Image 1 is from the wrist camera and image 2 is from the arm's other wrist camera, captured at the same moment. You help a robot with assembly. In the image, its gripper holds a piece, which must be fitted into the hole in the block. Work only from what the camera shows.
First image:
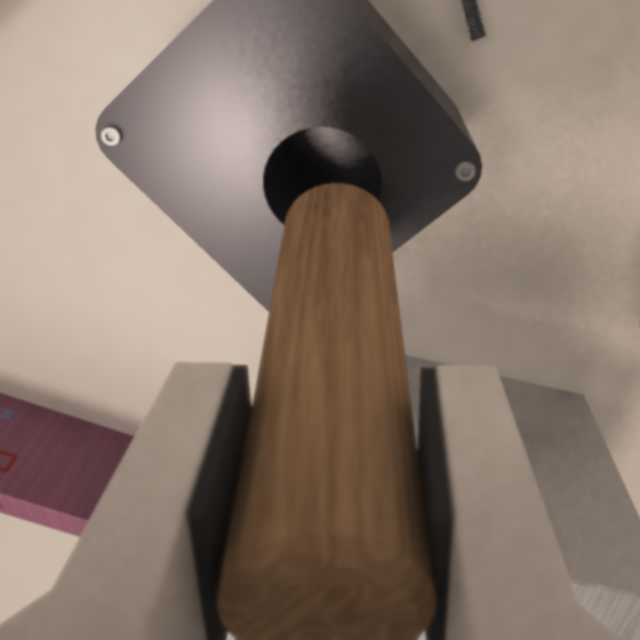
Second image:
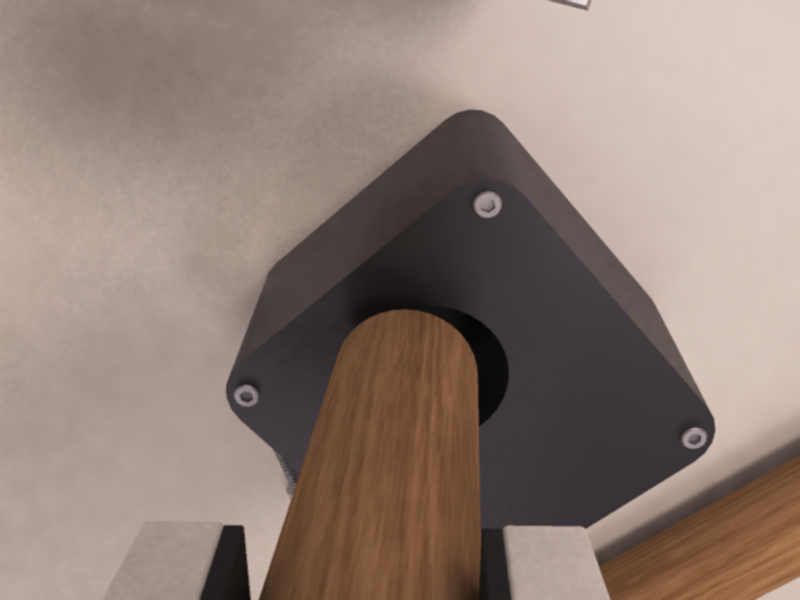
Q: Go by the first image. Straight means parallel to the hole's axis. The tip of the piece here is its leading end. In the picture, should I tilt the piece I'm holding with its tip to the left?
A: No
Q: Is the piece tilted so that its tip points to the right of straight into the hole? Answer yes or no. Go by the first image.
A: no
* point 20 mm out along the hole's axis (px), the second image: [430, 439]
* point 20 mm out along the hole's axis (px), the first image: [314, 217]
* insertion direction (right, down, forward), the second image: [0.03, -0.44, 0.90]
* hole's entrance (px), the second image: [429, 376]
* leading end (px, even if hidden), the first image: [337, 226]
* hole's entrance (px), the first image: [322, 185]
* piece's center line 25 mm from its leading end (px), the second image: [395, 445]
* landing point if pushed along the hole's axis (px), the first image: [339, 211]
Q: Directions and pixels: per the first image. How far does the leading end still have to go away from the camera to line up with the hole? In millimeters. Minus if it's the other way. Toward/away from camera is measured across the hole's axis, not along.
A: -6
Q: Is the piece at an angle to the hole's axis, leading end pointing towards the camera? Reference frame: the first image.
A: yes
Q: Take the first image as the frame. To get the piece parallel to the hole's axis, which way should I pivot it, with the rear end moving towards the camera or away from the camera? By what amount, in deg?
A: 4° towards
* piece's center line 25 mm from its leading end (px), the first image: [335, 287]
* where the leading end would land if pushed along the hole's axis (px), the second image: [407, 343]
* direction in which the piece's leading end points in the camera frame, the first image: [-0.01, -0.44, 0.90]
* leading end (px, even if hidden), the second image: [406, 370]
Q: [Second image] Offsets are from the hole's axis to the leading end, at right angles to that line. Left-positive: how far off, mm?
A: 4 mm
